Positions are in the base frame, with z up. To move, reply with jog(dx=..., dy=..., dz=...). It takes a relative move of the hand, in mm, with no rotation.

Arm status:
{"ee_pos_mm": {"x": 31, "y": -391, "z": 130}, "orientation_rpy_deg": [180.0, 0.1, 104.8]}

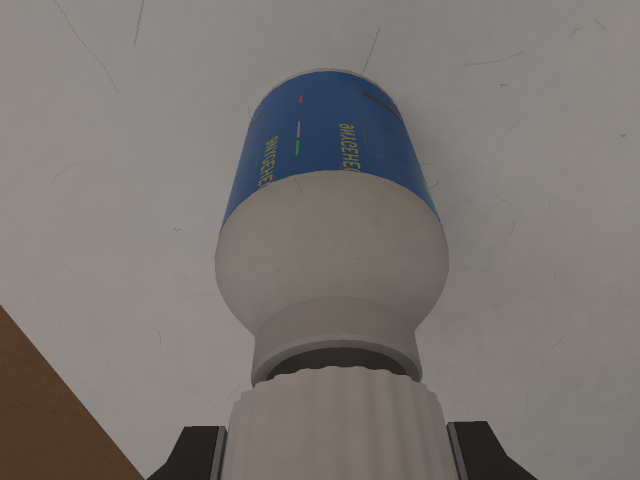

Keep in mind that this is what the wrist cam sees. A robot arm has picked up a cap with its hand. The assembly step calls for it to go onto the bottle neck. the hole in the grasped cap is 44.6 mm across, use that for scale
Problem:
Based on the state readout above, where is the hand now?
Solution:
{"x": 31, "y": -391, "z": 130}
